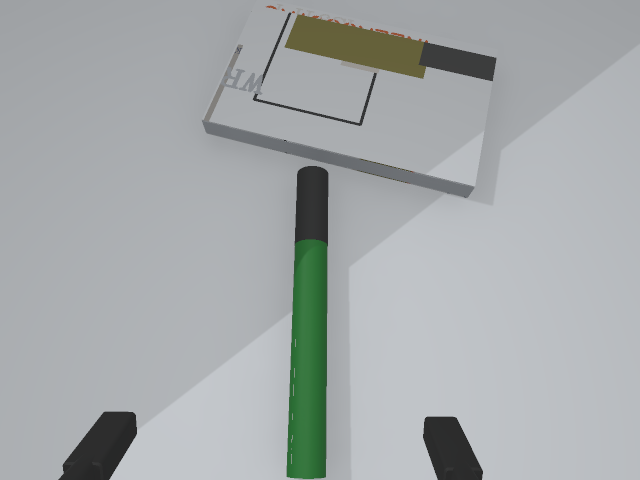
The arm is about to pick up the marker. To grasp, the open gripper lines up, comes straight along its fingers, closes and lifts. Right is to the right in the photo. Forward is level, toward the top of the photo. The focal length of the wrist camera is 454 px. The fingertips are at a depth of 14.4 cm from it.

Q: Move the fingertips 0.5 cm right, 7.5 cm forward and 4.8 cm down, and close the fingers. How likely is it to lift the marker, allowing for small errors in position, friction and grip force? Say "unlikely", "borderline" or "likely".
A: likely
